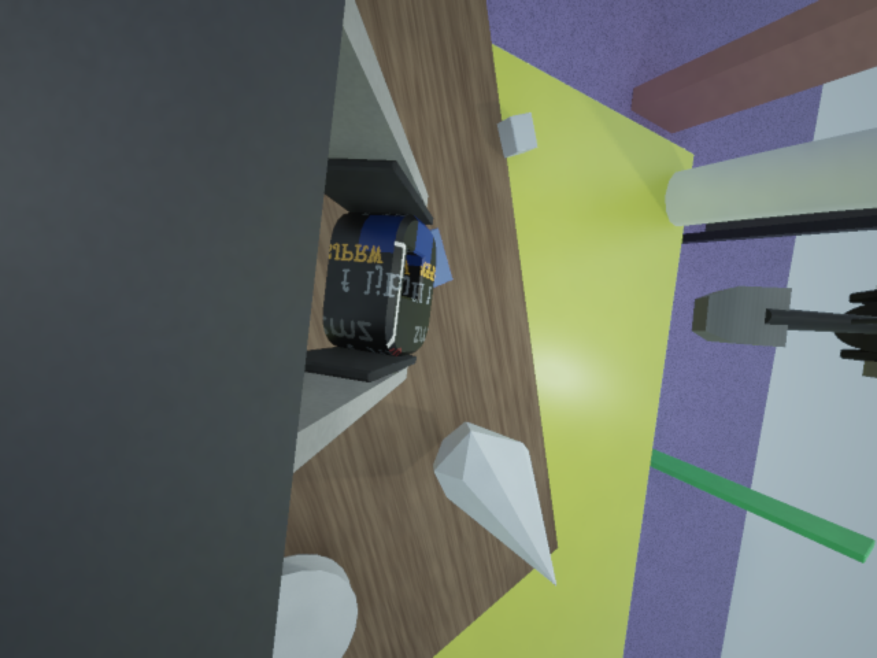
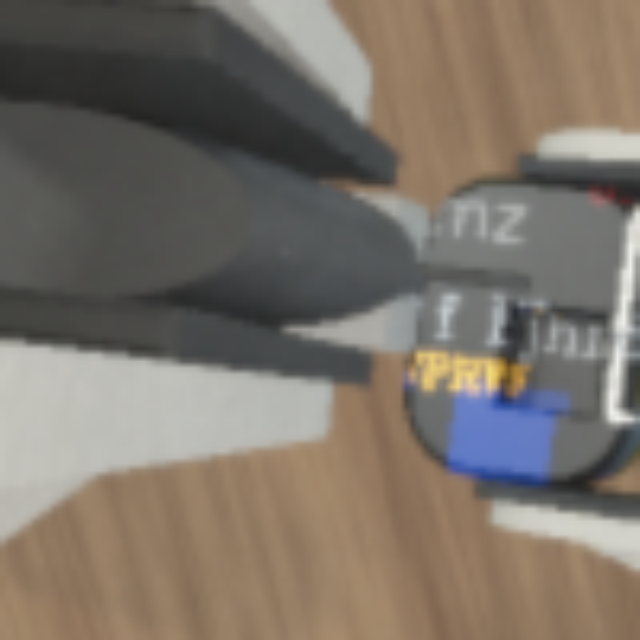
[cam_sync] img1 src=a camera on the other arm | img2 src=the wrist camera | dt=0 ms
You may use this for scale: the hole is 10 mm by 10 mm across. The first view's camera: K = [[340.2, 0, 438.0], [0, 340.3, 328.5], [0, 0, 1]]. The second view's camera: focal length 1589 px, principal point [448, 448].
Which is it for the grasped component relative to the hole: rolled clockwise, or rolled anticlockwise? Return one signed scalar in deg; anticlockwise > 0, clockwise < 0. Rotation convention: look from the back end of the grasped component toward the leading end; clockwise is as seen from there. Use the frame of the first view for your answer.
0.0
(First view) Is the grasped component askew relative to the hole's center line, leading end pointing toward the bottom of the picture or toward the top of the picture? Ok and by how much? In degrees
2.1° down
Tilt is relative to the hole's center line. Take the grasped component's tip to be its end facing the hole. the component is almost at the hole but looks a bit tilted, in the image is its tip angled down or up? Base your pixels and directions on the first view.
its tip is angled down.
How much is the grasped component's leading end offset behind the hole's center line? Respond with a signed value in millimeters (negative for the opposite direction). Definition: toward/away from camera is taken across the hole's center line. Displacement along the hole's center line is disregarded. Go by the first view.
1
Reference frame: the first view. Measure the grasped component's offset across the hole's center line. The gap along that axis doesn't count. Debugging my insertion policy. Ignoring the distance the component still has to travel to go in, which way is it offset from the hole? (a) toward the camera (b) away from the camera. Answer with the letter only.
b
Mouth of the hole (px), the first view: [414, 275]
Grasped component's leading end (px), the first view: [699, 314]
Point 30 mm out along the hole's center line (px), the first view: [555, 287]
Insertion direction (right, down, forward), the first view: [-0.95, -0.13, 0.30]
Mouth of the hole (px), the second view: [550, 360]
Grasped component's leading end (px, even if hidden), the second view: [369, 277]
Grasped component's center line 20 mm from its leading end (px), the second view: [258, 252]
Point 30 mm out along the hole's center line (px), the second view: [478, 339]
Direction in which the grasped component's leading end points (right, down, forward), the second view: [0.26, -0.03, 0.97]
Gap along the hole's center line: 55 mm
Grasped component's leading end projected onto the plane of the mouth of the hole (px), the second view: [536, 335]
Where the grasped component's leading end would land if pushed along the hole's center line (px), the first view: [415, 287]
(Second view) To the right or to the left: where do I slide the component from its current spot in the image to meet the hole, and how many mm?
To the right, 1 mm
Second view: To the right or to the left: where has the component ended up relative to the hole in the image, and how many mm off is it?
To the left, 1 mm
